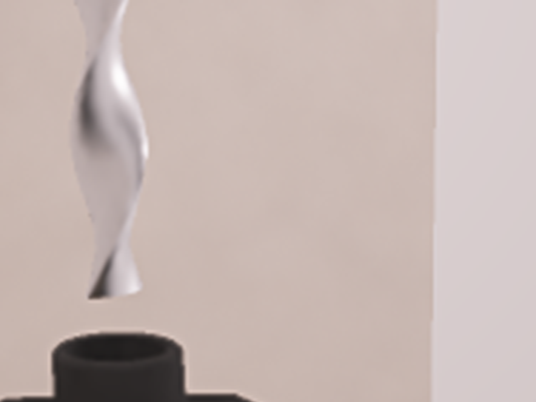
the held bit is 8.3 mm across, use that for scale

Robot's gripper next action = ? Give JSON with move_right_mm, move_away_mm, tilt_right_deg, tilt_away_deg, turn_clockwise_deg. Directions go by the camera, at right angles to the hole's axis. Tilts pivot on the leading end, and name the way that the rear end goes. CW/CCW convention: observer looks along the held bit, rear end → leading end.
{"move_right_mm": 0.0, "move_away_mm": 0.0, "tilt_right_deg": 0, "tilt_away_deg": 0, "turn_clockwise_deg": 0}
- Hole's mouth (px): (117, 347)
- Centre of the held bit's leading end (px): (114, 291)
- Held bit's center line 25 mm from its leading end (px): (103, 46)
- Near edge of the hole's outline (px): (117, 361)
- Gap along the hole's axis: 5.2 mm
